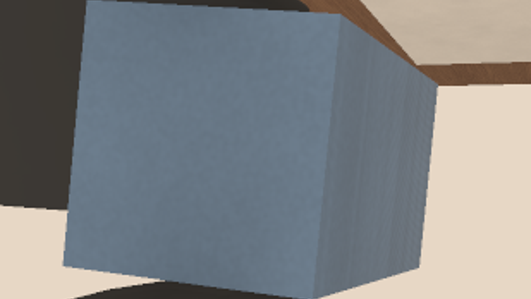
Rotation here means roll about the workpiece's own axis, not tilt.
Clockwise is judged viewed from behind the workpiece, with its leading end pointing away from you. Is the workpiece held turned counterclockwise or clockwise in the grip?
clockwise
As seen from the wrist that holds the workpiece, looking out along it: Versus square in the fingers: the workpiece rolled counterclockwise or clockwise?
clockwise
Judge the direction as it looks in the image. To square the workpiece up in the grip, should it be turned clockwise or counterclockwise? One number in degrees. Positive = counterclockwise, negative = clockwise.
6
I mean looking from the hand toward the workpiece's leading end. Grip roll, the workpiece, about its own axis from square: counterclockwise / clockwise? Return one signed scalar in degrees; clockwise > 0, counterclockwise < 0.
6
